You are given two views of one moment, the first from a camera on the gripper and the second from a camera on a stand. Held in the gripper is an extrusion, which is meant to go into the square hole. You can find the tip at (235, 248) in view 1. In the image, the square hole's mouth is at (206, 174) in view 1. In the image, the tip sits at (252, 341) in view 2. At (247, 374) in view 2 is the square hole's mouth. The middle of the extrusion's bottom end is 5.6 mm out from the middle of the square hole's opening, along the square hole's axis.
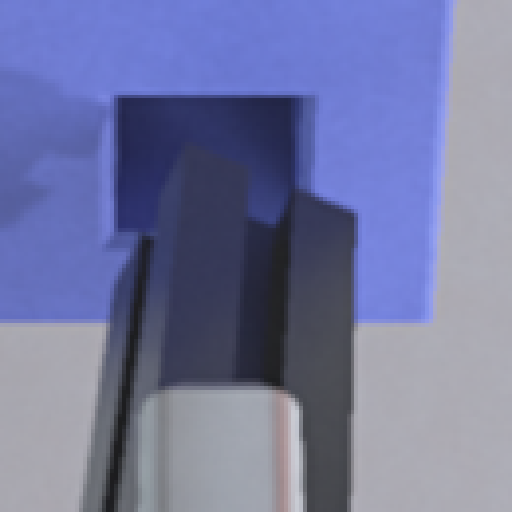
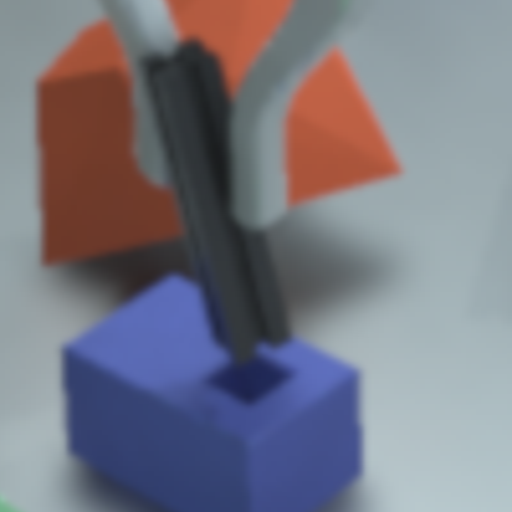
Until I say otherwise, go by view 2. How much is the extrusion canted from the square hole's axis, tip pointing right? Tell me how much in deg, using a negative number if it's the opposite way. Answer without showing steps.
11

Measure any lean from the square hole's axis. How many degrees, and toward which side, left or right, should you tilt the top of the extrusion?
11 degrees, right

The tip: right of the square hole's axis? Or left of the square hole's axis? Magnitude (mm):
Right, 1 mm

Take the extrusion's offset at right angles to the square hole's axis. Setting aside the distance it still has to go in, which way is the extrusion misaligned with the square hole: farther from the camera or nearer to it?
Farther

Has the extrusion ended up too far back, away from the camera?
Yes

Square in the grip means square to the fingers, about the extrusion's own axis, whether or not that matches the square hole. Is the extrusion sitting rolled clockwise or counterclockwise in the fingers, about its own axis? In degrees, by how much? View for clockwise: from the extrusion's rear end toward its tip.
Clockwise, 23°

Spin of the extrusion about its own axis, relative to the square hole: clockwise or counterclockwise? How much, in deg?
Clockwise, 23°

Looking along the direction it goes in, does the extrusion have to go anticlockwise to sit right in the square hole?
Yes

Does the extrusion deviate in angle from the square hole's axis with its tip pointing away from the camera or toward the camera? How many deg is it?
Toward, 5°

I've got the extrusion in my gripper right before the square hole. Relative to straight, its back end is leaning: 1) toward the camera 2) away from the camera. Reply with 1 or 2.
2
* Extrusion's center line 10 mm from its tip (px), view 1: (224, 367)
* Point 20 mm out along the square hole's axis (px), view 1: (208, 470)
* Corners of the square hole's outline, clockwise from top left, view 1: (111, 104), (303, 104), (298, 241), (113, 241)
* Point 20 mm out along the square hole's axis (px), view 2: (244, 270)
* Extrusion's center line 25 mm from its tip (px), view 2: (217, 205)
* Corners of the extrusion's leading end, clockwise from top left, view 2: (212, 341), (267, 317), (293, 341), (236, 366)
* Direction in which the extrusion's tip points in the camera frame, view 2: [0.22, 0.90, 0.39]
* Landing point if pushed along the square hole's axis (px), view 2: (253, 370)
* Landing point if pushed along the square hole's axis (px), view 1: (233, 172)
